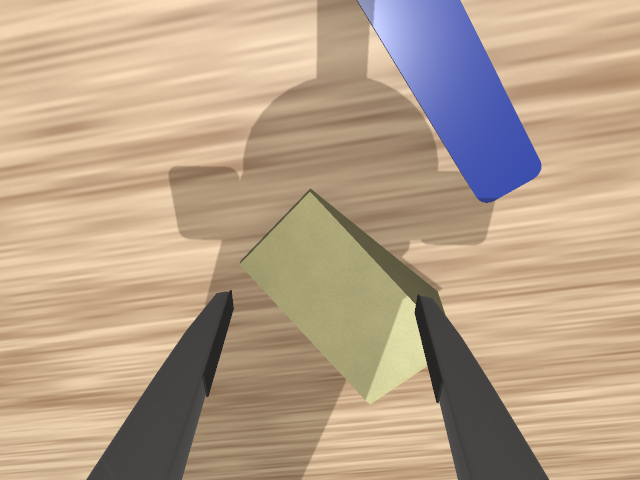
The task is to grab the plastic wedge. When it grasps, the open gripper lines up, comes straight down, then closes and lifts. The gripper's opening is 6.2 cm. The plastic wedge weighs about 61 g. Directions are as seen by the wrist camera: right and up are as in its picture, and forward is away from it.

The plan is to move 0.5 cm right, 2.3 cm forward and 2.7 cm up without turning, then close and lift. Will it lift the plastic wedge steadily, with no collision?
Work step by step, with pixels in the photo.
Open fingertips: (256, 221) and (414, 224)
Their height above the table: 0.8 cm
Way in: clear.
The fingers overlap it by 0.4 cm from their tips.
They meet a corner or a slope.
That's too steep for friction to hold.
Answer: No

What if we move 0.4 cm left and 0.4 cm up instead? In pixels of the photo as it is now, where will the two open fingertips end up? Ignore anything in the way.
(219, 287) and (402, 291)

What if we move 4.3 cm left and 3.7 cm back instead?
(33, 319) and (277, 325)

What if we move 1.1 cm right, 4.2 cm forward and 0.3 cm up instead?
(278, 278) and (420, 281)

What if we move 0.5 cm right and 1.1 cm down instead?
(248, 331) and (431, 335)

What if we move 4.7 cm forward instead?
(254, 284) and (392, 288)
